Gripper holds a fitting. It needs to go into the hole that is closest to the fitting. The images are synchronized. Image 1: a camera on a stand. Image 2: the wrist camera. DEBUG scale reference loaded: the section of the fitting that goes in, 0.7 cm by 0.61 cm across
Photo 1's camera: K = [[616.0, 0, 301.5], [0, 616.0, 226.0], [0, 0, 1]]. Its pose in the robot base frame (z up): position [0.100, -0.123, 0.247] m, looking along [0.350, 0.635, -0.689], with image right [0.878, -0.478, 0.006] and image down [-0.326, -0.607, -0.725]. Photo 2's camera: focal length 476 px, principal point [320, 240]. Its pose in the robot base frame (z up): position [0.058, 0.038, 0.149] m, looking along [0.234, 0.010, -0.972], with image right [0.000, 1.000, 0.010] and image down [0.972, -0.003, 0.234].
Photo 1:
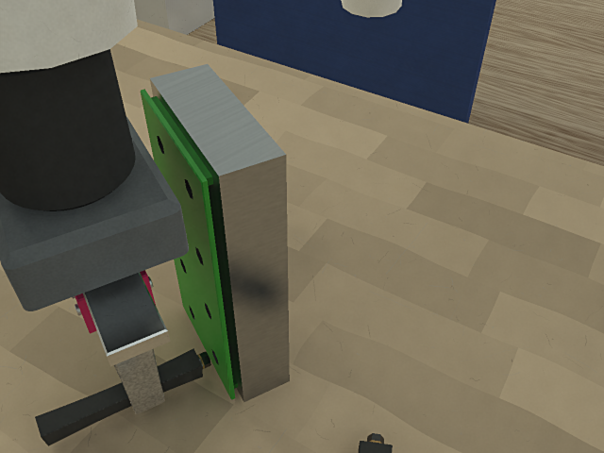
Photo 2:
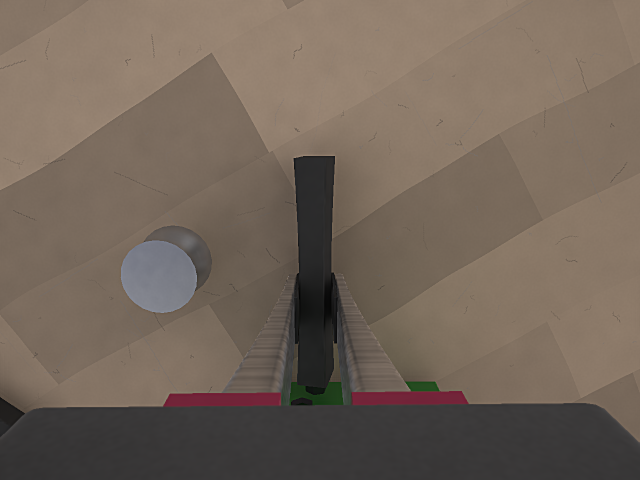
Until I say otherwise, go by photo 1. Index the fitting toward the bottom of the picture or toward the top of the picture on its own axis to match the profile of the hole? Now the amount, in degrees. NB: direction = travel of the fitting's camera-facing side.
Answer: Up, 13°
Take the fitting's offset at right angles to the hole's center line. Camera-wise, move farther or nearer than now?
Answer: Nearer
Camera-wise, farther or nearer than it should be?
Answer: Farther
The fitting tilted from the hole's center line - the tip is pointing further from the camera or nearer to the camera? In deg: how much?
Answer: 0°
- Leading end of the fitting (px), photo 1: [208, 358]
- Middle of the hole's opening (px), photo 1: [215, 357]
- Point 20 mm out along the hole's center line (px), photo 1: [172, 375]
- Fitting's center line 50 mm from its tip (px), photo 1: [99, 406]
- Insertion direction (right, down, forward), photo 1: [0.88, -0.33, 0.35]
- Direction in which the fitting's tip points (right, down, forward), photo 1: [0.88, -0.34, 0.34]
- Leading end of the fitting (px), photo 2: [316, 389]
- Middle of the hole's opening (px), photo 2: [301, 404]
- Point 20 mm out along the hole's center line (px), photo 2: [301, 345]
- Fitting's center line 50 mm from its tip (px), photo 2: [315, 239]
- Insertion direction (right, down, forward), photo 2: [0.00, 0.97, 0.23]
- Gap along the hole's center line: 1.9 mm
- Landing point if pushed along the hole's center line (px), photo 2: [316, 395]
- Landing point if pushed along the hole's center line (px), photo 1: [212, 356]
